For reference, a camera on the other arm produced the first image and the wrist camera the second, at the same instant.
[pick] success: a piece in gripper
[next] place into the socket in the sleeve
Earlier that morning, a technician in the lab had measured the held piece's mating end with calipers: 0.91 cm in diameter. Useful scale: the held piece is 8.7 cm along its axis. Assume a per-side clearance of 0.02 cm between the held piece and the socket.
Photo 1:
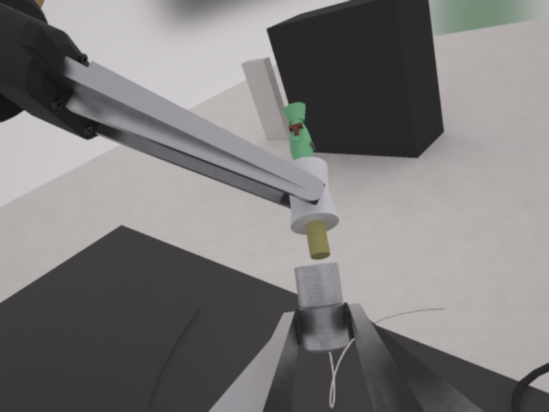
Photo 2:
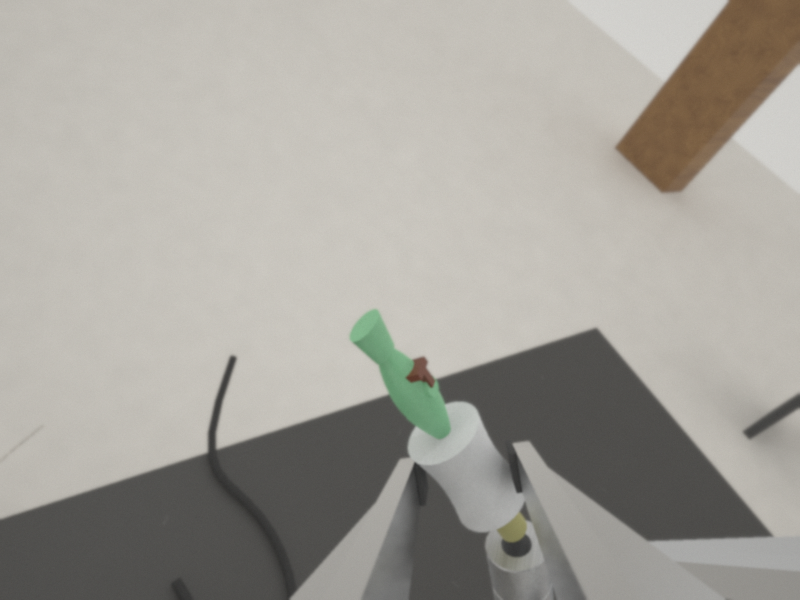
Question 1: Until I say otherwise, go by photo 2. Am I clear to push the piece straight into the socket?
Not yet. Swing the piece's rear end 20.3° right, pivoting on its leading end. Move the piece 2.6 mm to the near side. Then slide it straight in.
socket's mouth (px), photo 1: (315, 264)
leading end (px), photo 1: (320, 256)
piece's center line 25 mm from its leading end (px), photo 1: (311, 206)
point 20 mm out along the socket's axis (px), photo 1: (309, 220)
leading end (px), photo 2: (514, 529)
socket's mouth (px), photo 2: (516, 544)
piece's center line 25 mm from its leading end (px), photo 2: (477, 478)
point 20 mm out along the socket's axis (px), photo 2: (510, 500)
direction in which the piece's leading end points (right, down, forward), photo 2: [0.52, 0.75, 0.41]
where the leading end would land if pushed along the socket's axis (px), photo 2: (515, 537)
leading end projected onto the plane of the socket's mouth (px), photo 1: (321, 264)
